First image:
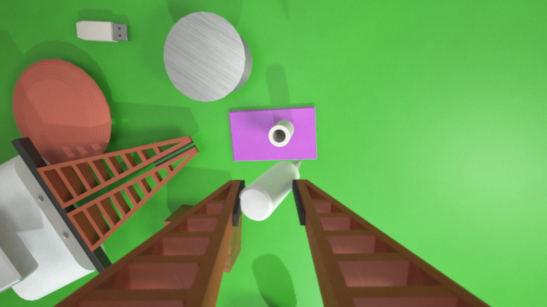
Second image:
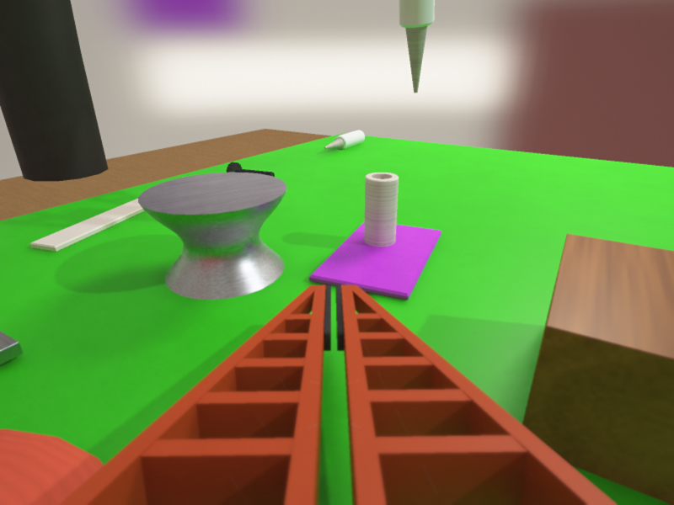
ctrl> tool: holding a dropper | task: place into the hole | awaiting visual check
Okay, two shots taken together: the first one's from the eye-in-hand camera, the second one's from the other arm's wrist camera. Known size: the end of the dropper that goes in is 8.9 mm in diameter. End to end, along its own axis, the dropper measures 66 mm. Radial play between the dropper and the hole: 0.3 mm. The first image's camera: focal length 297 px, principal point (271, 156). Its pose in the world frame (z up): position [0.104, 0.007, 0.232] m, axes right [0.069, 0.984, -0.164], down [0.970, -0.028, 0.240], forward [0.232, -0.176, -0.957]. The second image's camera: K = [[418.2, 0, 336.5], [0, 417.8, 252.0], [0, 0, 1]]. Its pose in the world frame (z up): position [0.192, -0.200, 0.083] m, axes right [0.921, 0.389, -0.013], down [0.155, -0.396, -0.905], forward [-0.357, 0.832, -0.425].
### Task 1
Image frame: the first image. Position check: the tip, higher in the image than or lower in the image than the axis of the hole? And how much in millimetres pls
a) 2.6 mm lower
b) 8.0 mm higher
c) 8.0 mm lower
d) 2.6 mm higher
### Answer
c

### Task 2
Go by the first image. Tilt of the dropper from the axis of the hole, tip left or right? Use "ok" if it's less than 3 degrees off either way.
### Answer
right

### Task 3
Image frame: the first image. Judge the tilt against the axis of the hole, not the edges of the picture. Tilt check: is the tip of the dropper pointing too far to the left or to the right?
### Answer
right
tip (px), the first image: (300, 161)
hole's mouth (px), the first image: (279, 136)
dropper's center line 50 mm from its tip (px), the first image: (269, 190)
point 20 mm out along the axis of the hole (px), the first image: (274, 141)
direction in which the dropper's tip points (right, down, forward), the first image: [0.35, -0.23, 0.91]
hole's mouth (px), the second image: (381, 176)
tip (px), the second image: (415, 92)
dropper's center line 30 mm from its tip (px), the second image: (416, 14)
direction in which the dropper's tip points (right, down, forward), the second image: [0.10, 0.81, 0.57]
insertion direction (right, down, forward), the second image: [0.01, 0.91, 0.42]
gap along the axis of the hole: 34.0 mm
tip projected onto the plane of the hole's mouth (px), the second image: (410, 169)
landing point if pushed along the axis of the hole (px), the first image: (303, 148)

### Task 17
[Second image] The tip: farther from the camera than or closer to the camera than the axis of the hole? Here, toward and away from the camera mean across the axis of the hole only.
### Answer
farther

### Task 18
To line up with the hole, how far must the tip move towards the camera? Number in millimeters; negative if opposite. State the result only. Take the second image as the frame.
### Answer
13.5
